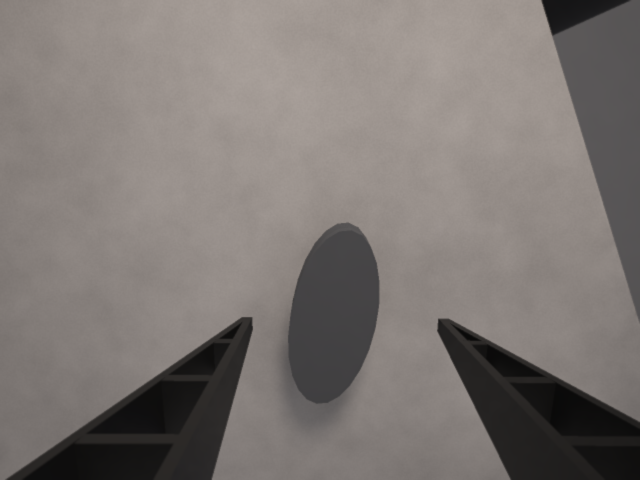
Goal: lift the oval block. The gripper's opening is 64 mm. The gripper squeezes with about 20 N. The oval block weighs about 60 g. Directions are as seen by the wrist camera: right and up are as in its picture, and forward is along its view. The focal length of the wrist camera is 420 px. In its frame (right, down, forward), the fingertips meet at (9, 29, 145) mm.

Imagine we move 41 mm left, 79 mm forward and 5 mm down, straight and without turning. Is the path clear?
No.

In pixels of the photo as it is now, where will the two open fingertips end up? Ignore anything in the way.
(198, 304) and (318, 305)
